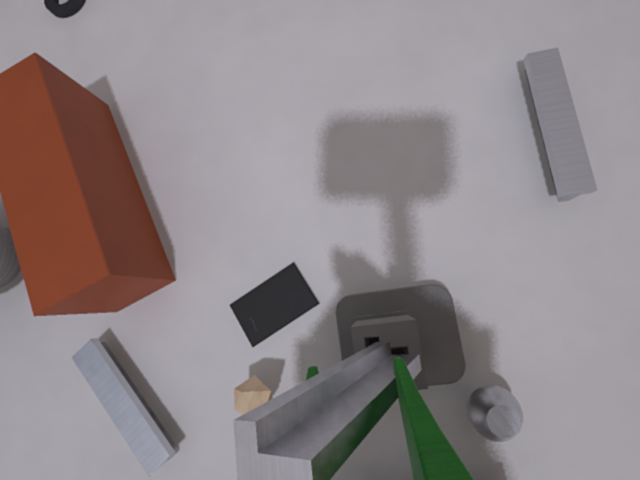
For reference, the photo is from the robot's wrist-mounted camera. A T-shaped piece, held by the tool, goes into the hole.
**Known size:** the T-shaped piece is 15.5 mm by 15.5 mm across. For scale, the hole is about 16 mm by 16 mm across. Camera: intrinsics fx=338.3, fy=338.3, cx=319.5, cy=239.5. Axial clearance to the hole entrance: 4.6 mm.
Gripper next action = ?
Tilt the T-shaped piece's back end 18° right and 4° up in the image, pivoting on its leading end. Move the T-shaped piece 4.0 mm left and 1.0 mm up in the image. Then guide it straight in.
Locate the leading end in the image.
(399, 362)
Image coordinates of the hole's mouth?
(388, 357)
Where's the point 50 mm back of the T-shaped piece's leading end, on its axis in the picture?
(346, 408)
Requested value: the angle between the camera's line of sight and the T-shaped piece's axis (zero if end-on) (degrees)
20°
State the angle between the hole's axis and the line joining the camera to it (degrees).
9°
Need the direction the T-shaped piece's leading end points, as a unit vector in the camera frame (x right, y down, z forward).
[0.47, 0.09, 0.88]
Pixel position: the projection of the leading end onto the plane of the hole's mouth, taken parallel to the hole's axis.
(398, 360)
